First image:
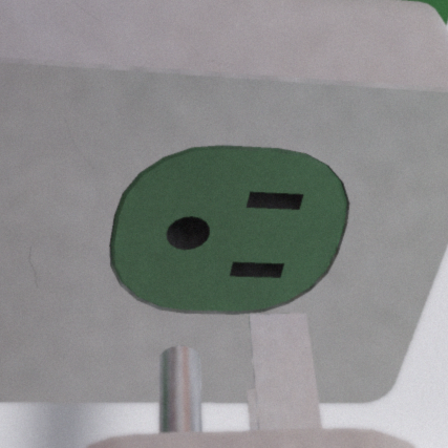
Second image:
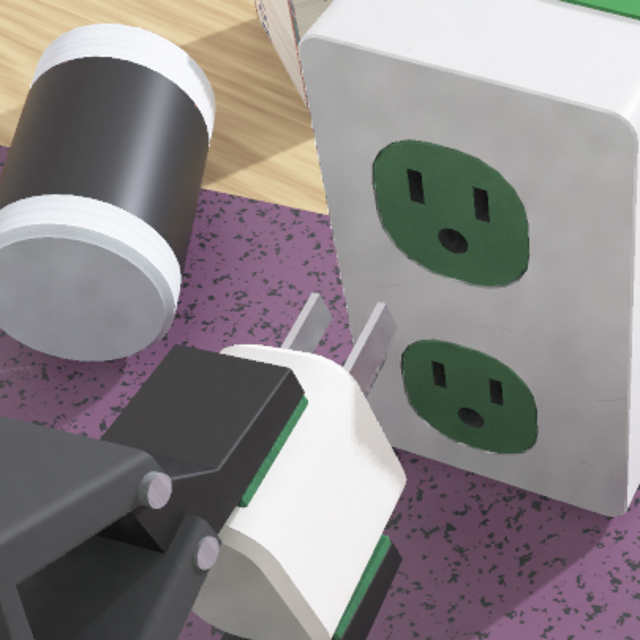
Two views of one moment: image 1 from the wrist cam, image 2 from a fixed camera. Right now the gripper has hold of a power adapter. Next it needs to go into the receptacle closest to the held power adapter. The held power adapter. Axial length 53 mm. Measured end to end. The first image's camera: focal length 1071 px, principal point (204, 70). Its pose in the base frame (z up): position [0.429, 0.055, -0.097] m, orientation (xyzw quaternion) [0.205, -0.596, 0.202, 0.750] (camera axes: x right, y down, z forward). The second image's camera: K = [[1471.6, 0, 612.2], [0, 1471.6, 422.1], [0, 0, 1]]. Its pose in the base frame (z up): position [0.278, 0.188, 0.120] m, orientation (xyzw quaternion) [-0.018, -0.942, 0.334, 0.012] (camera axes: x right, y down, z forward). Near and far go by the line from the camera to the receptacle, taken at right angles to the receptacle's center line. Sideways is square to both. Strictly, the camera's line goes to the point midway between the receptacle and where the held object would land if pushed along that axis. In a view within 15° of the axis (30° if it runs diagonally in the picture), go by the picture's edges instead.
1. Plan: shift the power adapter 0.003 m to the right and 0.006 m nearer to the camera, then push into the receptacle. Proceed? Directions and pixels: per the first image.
Not yet. That move goes the wrong way. Swing the power adapter's back end 6° to the right, pivoting on its tip. Twist it 10° clockwise, as seen from its back end. Shift the power adapter 0.003 m to the right and 0.006 m further from the camera. Then slide it straight in.
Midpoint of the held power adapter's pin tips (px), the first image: (230, 355)
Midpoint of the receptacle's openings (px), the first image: (229, 234)
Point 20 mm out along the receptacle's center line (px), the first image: (255, 344)
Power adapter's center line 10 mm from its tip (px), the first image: (235, 428)
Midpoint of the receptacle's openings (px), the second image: (450, 217)
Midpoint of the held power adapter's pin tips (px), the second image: (365, 327)
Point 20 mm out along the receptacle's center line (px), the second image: (400, 292)
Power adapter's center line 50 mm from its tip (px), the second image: (232, 574)
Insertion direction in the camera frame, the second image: [0.36, -0.72, 0.59]
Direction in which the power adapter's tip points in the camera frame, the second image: [0.32, -0.79, 0.52]
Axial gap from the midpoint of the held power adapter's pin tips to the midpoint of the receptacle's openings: 0.026 m
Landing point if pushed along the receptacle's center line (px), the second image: (431, 231)
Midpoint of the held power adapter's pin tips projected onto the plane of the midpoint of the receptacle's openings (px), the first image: (200, 209)
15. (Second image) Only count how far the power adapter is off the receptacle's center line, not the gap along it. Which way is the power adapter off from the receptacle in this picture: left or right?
left
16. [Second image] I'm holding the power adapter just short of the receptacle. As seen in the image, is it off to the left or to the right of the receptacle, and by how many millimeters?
To the left, 2 mm
